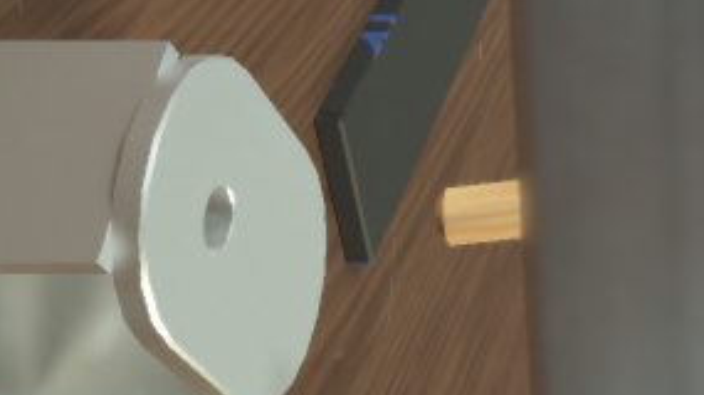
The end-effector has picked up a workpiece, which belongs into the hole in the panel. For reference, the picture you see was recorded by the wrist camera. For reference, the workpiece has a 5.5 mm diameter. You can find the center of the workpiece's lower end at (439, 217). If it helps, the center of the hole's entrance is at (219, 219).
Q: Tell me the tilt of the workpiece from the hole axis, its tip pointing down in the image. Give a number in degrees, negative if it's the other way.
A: 7
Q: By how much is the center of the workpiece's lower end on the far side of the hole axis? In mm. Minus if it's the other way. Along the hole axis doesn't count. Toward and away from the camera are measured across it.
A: -15
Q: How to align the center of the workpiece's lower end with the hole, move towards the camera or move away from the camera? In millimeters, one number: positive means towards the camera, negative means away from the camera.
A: -15
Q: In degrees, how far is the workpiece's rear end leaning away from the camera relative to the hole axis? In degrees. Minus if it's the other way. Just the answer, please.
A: 6
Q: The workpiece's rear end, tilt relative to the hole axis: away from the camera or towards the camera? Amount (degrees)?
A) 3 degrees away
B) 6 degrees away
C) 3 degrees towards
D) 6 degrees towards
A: B
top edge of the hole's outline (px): (222, 185)
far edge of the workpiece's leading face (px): (443, 218)
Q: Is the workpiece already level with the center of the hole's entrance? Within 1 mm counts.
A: no
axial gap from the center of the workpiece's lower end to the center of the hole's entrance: 29 mm
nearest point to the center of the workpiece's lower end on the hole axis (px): (483, 219)
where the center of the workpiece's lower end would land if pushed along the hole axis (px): (152, 217)
